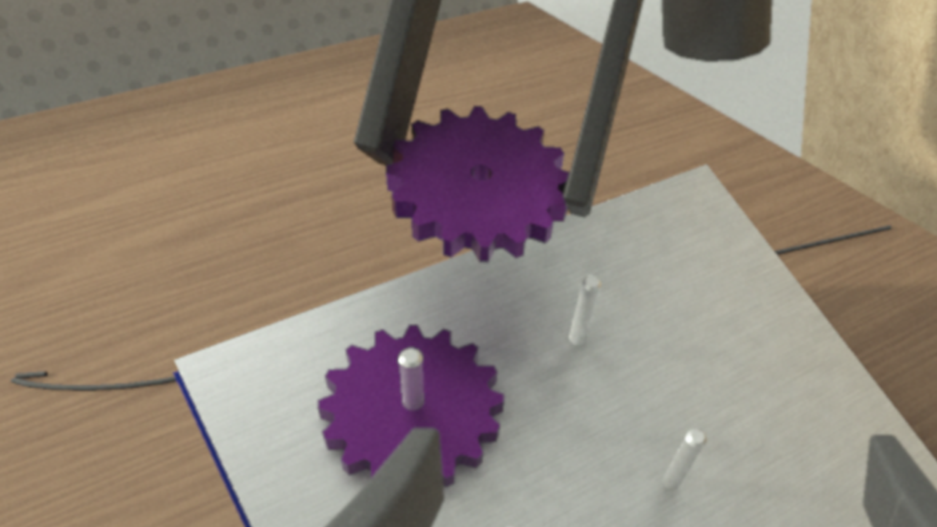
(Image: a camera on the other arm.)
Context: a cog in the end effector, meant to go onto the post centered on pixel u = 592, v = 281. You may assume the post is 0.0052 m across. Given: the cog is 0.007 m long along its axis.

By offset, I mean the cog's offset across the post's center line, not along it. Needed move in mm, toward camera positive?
19.1 mm
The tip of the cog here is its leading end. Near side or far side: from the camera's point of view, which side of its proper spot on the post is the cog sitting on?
Far side
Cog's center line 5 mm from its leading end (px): [481, 177]
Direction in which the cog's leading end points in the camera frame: [-0.23, 0.50, 0.83]
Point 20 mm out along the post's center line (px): [603, 237]
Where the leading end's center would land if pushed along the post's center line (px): [479, 205]
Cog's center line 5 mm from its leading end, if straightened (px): [481, 177]
